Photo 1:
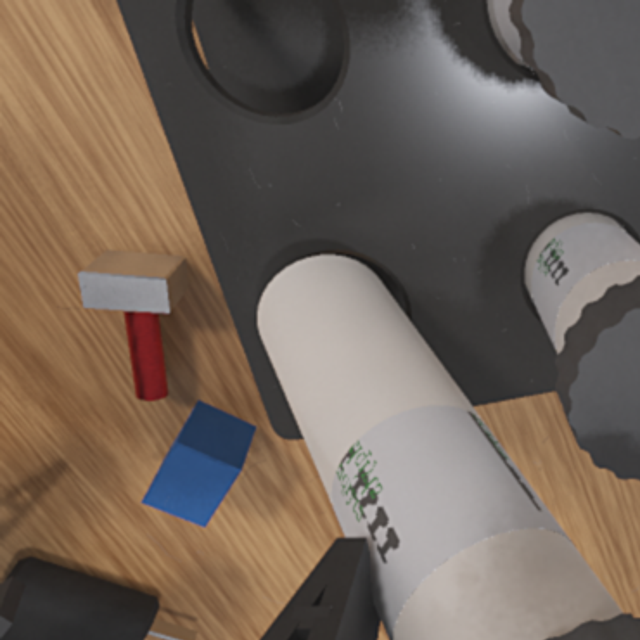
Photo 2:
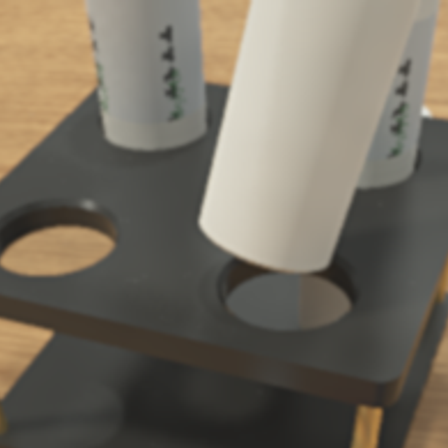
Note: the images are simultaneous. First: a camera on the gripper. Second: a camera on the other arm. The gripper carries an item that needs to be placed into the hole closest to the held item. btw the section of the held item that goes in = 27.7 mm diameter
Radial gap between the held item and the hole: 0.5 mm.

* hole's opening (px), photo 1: (343, 316)
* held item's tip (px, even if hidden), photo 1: (324, 313)
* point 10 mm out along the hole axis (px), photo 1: (340, 332)
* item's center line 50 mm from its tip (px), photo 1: (403, 451)
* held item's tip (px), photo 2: (264, 244)
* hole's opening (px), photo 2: (288, 284)
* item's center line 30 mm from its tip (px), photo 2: (311, 83)
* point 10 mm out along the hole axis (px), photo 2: (290, 241)
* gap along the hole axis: 9.7 mm
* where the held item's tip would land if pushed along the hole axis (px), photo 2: (263, 285)
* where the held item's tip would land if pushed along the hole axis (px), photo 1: (328, 297)
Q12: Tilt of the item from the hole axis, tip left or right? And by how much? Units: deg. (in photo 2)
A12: left, 16 degrees
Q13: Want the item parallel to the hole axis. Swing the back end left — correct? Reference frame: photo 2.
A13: yes
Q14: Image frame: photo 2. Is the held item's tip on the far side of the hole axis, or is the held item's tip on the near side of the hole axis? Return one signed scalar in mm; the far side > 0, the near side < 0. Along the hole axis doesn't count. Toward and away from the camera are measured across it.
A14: -0.4
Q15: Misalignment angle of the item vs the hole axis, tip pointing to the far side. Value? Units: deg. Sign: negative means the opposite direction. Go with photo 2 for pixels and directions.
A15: -13
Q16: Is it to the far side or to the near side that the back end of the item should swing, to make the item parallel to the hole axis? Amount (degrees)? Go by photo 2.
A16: near side, 13 degrees
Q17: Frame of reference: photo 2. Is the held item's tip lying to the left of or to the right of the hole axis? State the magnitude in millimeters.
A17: left, 5.3 mm
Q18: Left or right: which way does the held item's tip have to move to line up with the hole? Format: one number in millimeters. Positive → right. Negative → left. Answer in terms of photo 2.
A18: +5.3
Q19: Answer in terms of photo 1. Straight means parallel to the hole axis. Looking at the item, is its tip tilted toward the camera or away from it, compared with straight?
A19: toward
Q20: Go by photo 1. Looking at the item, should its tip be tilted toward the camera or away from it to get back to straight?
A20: away
